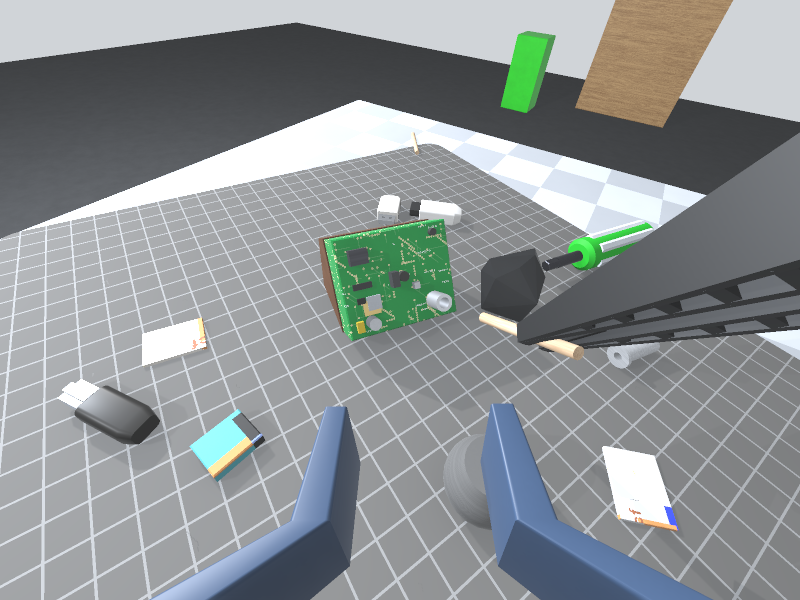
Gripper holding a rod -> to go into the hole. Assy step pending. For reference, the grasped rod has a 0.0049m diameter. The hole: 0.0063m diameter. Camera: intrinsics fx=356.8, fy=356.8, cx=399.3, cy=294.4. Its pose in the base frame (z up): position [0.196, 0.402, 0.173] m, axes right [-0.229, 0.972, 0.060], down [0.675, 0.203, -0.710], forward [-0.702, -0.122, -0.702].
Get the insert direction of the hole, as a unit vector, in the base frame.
[-0.67, -0.49, -0.56]
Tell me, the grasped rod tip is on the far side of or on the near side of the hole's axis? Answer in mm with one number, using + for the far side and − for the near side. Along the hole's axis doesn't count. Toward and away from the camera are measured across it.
3
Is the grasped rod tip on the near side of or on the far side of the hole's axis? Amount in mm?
Far side, 3 mm
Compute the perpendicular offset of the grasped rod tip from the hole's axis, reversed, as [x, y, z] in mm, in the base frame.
[0.7, -2.2, 1.1]
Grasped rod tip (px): (483, 317)
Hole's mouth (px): (444, 302)
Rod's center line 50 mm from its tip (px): (565, 348)
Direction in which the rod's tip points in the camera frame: [-0.36, -0.16, 0.92]
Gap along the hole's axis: 35 mm
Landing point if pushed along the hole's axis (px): (448, 304)
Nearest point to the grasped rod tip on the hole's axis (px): (479, 315)
